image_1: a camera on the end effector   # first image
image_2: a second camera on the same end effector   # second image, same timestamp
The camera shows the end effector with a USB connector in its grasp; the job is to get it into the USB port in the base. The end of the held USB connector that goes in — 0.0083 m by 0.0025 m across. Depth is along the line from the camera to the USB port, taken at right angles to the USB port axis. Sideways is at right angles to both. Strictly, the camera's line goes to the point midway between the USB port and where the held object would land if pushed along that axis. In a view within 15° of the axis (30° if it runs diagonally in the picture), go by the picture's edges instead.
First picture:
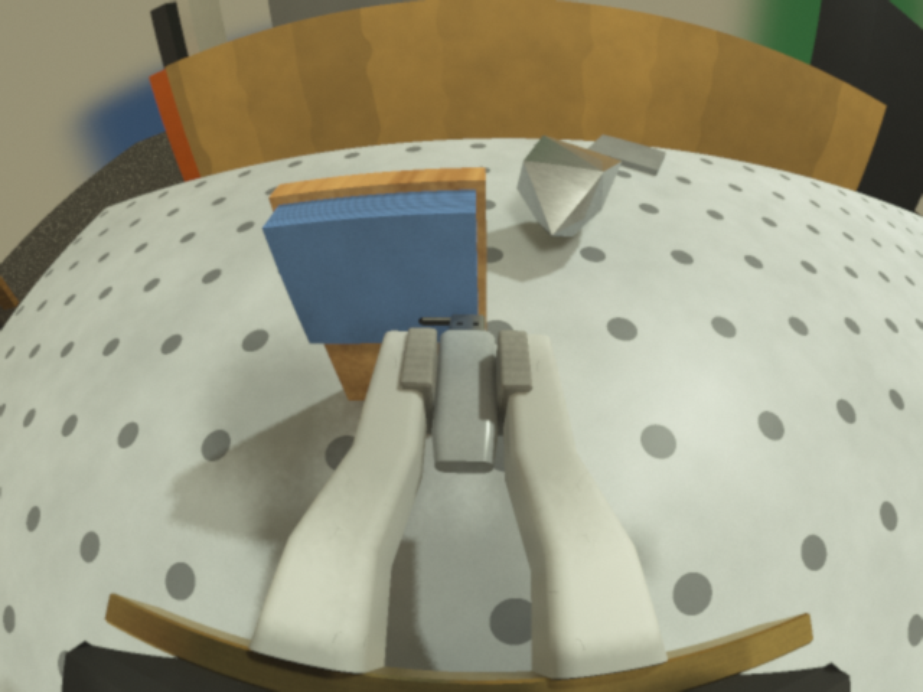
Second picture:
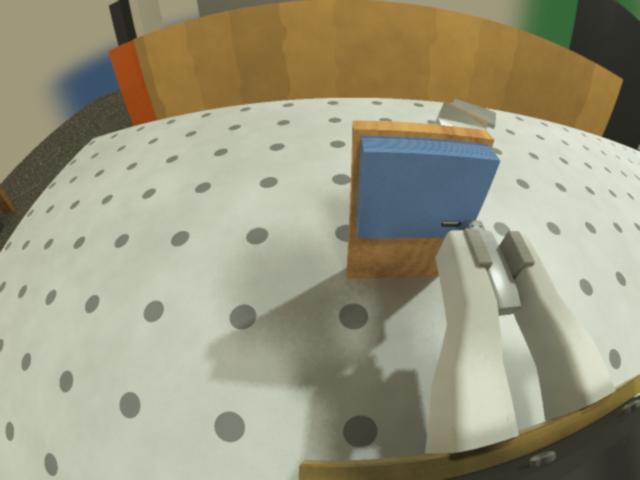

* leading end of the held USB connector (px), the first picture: [467, 317]
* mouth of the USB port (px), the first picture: [435, 321]
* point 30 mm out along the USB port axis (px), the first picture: [425, 429]
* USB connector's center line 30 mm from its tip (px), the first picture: [465, 429]
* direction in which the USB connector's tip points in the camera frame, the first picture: [0.03, -0.75, 0.66]
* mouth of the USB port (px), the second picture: [451, 224]
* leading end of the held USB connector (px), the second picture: [472, 222]
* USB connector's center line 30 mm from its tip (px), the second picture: [499, 289]
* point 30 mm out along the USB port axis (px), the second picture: [475, 291]
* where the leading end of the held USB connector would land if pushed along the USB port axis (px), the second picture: [471, 219]
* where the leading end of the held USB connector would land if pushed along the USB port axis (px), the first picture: [467, 313]

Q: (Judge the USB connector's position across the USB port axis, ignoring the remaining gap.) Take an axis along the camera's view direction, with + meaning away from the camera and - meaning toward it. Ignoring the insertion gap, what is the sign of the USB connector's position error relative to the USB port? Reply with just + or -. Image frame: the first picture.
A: -

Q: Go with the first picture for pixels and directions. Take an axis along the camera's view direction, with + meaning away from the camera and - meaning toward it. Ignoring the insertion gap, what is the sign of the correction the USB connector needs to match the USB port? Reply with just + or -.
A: +

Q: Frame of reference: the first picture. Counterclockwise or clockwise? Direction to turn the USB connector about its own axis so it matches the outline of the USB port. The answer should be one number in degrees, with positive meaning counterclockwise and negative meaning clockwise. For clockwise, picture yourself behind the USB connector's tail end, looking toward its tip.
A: 3
